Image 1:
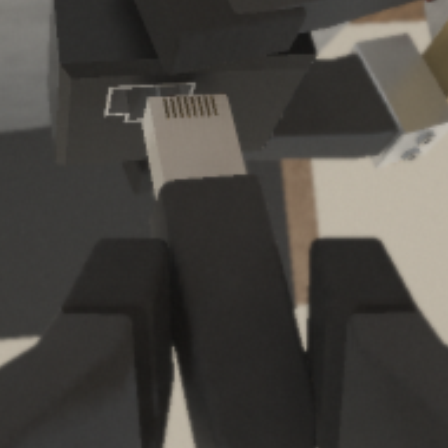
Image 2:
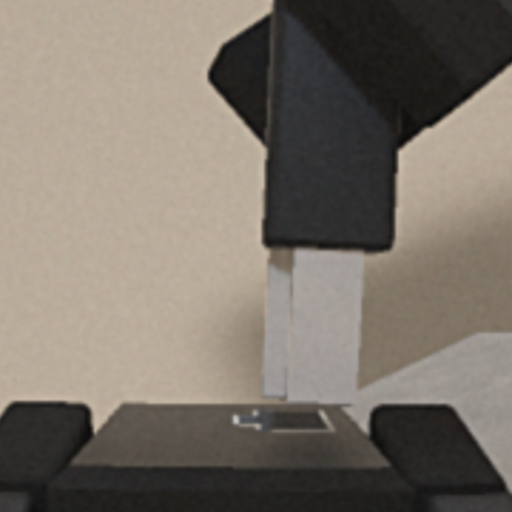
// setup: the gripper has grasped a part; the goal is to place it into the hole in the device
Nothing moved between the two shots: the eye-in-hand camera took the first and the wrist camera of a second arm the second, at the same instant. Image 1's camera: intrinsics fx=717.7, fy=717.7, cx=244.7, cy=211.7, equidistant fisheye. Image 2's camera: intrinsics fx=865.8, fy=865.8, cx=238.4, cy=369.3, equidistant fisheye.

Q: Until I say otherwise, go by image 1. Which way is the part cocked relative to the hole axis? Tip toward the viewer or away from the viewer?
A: Away
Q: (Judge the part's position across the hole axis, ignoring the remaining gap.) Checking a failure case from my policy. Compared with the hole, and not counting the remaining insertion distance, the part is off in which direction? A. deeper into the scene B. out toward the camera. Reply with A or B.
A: B
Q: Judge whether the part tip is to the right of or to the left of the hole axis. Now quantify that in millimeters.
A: Right, 4.7 mm
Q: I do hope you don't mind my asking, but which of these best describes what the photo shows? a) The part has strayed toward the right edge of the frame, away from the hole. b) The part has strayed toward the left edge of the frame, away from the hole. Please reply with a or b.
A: a
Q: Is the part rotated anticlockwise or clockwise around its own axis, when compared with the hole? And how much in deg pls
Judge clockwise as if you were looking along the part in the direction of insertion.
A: Clockwise, 1°
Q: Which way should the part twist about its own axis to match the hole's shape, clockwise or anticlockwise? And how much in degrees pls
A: Anticlockwise, 1°
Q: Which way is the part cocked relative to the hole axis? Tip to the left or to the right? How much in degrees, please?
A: Left, 1°
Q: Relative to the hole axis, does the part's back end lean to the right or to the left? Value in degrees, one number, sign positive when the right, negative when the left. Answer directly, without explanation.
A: 1
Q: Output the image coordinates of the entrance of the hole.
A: (149, 99)
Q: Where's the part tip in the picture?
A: (183, 107)
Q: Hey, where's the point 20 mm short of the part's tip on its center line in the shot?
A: (210, 230)
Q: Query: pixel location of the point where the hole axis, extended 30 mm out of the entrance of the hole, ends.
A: (184, 289)
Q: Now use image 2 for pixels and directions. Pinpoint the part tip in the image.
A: (315, 397)
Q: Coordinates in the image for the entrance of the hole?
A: (291, 420)
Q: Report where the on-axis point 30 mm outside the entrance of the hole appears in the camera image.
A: (294, 138)
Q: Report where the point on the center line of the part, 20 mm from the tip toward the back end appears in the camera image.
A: (326, 200)
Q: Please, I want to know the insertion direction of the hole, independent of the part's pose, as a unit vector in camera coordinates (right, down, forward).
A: [-0.01, 0.99, 0.10]
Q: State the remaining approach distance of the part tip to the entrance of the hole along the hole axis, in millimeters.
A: 3.0 mm
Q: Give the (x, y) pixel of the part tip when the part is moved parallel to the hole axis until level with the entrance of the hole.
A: (315, 427)
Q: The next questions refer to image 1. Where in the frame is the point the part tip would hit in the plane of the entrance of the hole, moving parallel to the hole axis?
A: (179, 89)
